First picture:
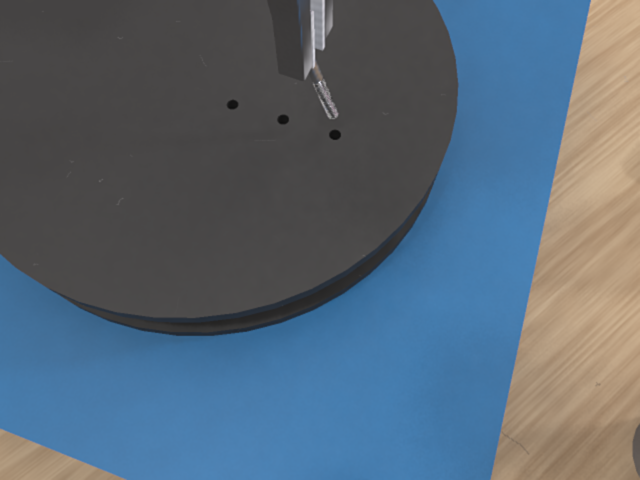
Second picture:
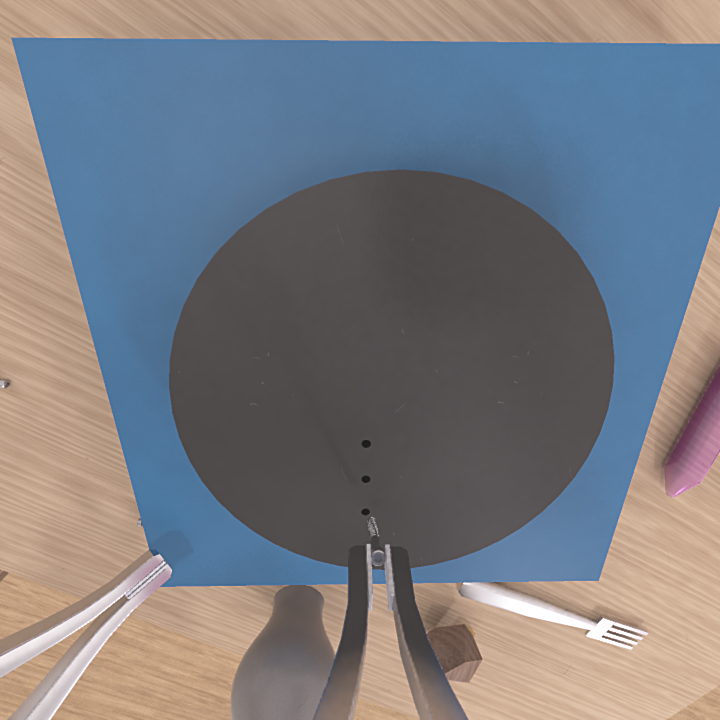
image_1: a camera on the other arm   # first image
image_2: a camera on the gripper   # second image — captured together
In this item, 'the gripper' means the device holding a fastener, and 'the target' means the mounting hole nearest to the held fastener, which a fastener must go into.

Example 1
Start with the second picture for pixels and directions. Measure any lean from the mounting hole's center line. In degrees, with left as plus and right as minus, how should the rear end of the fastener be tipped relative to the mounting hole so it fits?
+3°
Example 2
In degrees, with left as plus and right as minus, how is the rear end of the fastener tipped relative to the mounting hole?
-3°
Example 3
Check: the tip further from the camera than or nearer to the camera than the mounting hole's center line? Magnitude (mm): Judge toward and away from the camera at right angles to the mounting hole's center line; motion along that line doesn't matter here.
1.2 mm nearer
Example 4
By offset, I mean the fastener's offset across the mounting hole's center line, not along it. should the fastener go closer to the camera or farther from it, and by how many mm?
farther from the camera, 1.2 mm
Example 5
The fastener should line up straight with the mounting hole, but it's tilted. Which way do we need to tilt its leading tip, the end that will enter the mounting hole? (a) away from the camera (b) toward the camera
b
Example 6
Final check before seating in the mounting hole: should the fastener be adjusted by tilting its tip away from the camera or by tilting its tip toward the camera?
It should be adjusted by tilting its tip 19° toward the camera.
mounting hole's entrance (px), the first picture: (335, 134)
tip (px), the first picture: (333, 115)
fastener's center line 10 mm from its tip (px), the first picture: (321, 88)
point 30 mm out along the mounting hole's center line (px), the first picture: (337, 58)
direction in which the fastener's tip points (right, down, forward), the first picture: [0.31, 0.49, 0.81]
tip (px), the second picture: (371, 520)
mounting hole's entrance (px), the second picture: (365, 512)
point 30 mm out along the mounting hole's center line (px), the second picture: (368, 585)
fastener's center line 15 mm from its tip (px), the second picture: (375, 542)
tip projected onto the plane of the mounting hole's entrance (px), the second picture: (370, 509)
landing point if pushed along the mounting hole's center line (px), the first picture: (332, 127)
